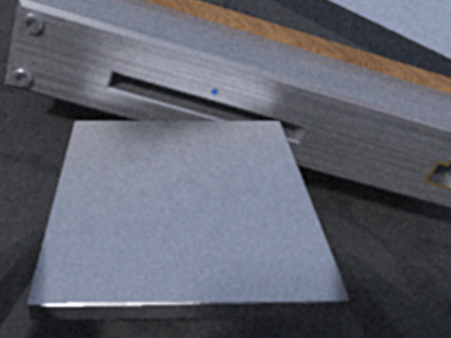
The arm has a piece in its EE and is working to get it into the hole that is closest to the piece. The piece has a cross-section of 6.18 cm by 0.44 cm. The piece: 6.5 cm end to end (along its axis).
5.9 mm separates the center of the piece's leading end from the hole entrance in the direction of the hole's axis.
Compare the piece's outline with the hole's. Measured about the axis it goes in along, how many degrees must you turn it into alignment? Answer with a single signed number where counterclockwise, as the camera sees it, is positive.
-16 degrees
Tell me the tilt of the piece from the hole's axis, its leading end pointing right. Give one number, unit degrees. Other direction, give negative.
-3
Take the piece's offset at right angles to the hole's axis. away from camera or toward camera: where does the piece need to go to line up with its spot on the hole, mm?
toward camera, 3.2 mm
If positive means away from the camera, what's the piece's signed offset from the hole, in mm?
+3.2 mm
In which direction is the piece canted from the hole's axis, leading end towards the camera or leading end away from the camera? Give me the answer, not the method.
towards
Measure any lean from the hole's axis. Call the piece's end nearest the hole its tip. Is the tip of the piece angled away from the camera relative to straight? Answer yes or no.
no
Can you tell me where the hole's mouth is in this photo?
[208, 108]
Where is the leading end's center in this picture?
[177, 127]
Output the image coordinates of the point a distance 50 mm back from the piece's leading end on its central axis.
[185, 252]
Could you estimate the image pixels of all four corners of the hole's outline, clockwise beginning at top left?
[112, 72], [305, 128], [298, 141], [108, 88]
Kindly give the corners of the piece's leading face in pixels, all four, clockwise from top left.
[75, 121], [279, 120], [277, 132], [76, 133]
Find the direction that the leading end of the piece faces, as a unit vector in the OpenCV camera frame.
[-0.03, -0.49, 0.87]
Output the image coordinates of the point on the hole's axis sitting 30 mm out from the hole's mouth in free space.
[211, 163]
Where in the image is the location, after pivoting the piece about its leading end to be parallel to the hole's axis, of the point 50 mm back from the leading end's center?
[172, 244]
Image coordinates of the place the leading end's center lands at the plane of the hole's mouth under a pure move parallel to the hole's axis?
[178, 117]
